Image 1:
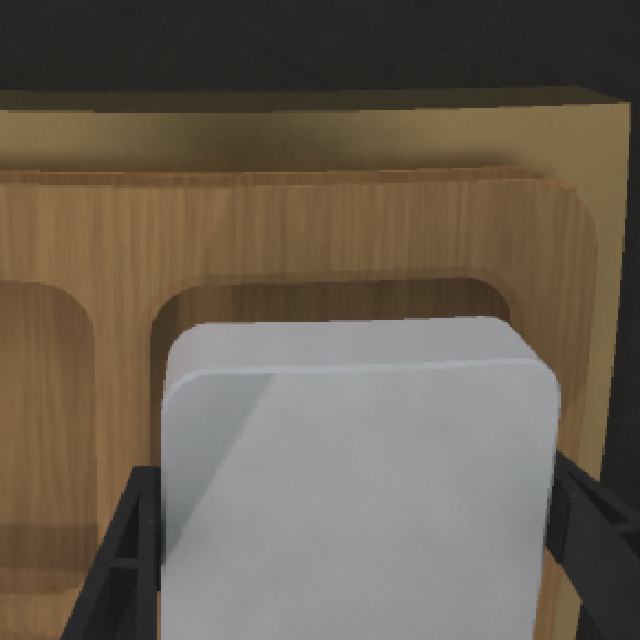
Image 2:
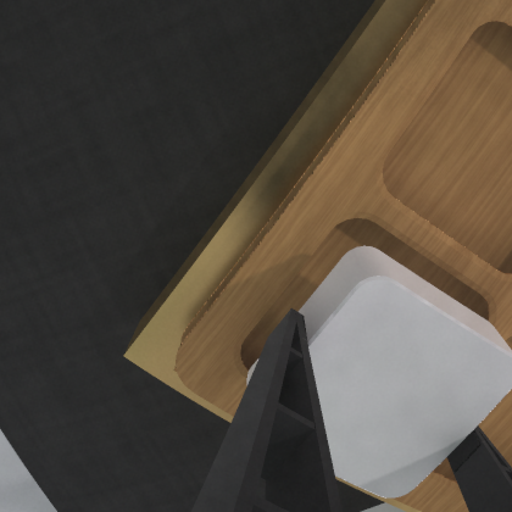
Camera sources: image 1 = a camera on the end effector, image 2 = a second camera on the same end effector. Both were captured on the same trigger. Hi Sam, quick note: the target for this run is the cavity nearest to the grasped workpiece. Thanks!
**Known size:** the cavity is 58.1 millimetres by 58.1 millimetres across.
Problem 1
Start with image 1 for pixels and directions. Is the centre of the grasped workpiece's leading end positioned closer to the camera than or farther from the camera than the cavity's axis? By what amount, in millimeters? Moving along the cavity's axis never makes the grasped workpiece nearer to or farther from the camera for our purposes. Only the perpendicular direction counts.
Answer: 0.5 mm closer

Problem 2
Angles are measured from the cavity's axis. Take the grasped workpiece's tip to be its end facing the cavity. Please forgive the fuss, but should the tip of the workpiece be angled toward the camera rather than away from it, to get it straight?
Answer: Yes

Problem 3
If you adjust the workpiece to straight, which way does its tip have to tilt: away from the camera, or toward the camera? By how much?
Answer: Toward the camera, 2 degrees
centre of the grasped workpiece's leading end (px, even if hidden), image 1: (341, 481)
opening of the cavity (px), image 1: (330, 451)
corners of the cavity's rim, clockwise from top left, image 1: (149, 285), (517, 275), (487, 585), (150, 601)
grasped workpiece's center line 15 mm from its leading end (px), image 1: (353, 525)
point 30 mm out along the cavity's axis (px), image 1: (358, 541)
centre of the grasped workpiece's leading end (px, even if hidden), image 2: (374, 360)
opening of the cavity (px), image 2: (368, 339)
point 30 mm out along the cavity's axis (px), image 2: (387, 391)
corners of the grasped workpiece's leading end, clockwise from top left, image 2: (358, 238), (501, 331), (385, 457), (241, 380)
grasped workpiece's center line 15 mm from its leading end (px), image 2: (383, 389)
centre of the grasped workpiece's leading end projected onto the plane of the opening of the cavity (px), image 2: (367, 340)
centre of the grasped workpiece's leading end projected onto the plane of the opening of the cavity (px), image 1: (331, 448)
